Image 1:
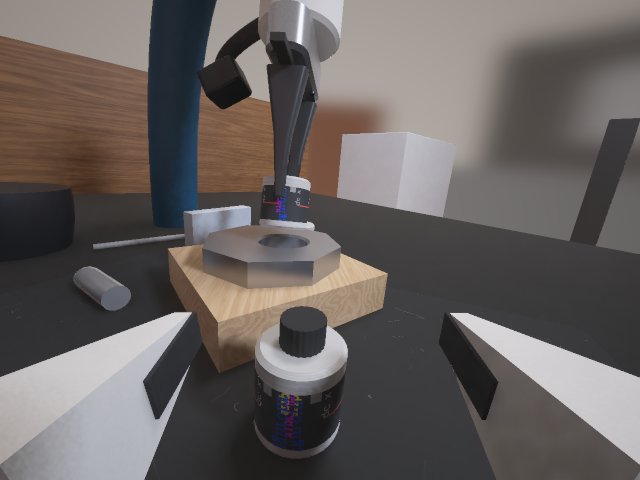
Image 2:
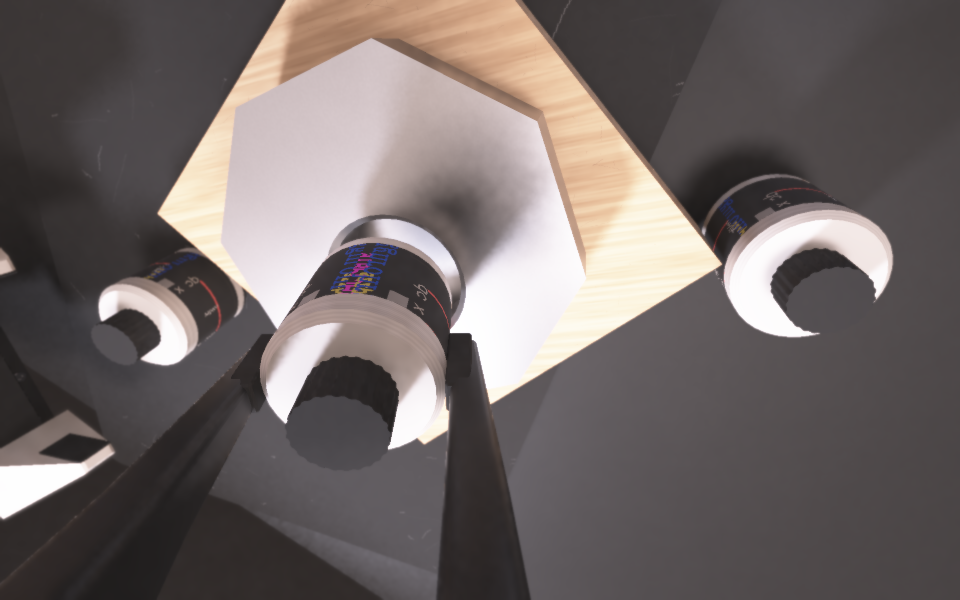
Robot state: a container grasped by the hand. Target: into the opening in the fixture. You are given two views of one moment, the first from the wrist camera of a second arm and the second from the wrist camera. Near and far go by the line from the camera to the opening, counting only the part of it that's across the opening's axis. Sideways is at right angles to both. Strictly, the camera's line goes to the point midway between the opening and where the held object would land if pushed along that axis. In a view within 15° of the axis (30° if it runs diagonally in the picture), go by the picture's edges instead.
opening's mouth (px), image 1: (283, 240)
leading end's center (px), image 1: (283, 228)
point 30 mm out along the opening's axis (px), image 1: (285, 206)
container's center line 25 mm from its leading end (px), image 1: (285, 199)
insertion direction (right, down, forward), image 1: [-0.07, 0.96, 0.27]
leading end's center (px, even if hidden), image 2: (384, 298)
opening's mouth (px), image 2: (394, 284)
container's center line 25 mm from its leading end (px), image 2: (367, 347)
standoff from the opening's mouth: 11 mm
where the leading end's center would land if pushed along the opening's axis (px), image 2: (396, 282)
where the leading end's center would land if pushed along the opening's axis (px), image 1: (282, 240)
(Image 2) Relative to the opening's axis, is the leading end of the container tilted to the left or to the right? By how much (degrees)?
10° left
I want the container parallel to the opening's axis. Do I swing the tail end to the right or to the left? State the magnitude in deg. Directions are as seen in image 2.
10° left
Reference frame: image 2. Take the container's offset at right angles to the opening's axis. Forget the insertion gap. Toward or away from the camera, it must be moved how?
Away from the camera
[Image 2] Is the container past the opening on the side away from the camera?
No
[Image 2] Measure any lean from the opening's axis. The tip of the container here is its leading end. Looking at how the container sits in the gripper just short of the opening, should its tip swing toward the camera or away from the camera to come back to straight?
Its tip should swing 8° toward the camera.
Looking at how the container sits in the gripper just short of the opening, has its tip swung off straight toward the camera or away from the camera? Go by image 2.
Its tip has swung 8° away from the camera.
